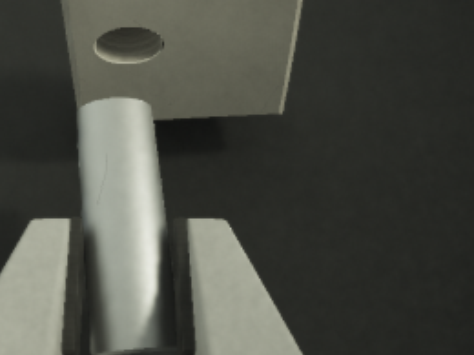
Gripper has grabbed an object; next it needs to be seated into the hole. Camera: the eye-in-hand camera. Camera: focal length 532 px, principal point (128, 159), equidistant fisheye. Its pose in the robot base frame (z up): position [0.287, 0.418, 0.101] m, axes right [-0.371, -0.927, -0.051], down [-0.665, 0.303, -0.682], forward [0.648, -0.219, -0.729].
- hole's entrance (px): (128, 45)
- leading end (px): (113, 109)
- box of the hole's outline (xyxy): [95, 28, 162, 63]
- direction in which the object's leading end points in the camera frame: [-0.09, -0.88, 0.47]
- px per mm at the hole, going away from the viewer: 3.9
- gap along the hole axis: 19 mm
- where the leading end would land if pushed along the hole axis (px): (113, 50)
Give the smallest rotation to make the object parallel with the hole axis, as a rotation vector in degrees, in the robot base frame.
[5, 14, -3]
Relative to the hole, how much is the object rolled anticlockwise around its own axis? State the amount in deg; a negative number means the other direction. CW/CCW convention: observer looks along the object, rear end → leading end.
-3
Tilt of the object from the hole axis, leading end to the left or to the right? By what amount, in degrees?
left, 3°
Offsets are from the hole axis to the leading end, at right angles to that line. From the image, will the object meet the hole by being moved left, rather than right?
No
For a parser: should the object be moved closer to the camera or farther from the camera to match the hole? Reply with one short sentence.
It should be moved closer to the camera.
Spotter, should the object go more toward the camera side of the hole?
Yes
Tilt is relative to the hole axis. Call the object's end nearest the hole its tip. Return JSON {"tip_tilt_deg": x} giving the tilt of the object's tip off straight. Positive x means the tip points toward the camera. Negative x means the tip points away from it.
{"tip_tilt_deg": 15}
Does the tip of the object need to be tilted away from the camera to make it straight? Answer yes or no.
yes
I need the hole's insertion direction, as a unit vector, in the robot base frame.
[0.94, -0.34, 0.00]
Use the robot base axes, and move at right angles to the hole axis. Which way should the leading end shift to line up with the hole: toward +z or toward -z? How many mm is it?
+z, 1 mm
